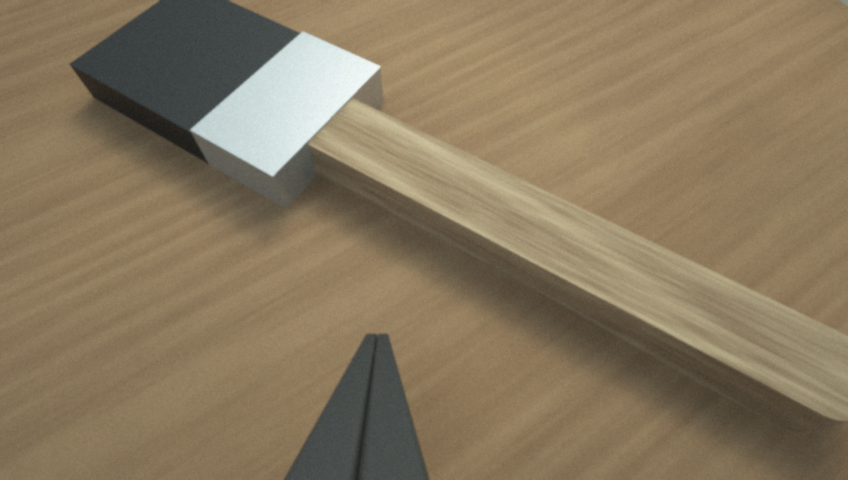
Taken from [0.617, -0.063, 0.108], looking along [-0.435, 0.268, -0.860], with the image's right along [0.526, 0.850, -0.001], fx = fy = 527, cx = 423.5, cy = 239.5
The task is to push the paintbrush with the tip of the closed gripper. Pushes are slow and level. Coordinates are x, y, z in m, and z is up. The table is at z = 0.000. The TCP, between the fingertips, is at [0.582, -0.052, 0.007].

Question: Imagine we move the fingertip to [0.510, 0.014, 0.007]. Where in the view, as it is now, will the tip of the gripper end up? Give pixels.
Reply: [454, 29]

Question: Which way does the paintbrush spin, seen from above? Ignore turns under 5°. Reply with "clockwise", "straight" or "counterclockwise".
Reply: counterclockwise

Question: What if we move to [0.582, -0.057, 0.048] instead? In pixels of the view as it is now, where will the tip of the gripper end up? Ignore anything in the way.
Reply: [326, 260]

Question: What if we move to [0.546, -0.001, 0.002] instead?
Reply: [482, 144]
